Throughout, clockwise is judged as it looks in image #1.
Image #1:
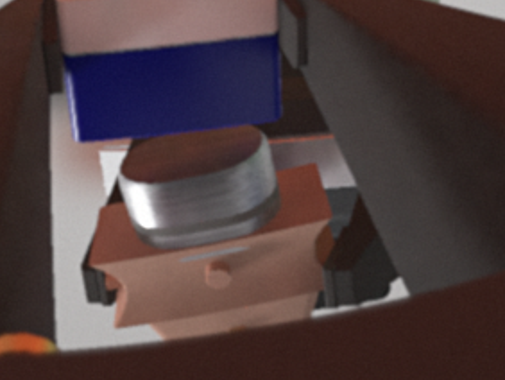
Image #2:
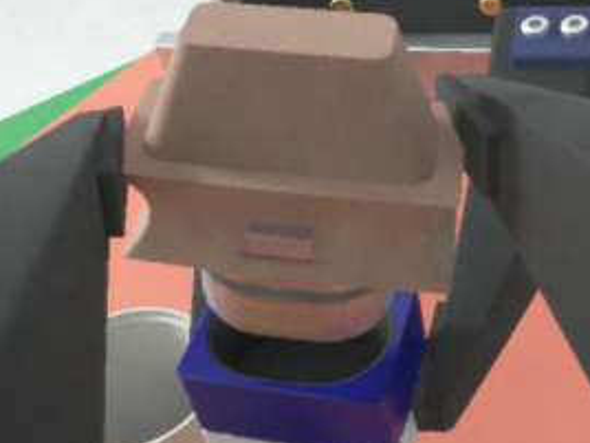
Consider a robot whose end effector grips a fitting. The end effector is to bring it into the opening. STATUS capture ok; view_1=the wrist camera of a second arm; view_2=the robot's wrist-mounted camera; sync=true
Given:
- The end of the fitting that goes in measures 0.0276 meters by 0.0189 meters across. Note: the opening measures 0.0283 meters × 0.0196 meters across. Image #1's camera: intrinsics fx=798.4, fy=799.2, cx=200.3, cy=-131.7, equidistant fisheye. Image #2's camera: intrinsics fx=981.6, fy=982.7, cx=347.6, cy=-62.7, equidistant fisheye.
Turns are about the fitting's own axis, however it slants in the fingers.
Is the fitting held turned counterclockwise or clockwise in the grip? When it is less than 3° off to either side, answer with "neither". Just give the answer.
Counterclockwise

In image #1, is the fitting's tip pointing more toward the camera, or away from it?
Toward
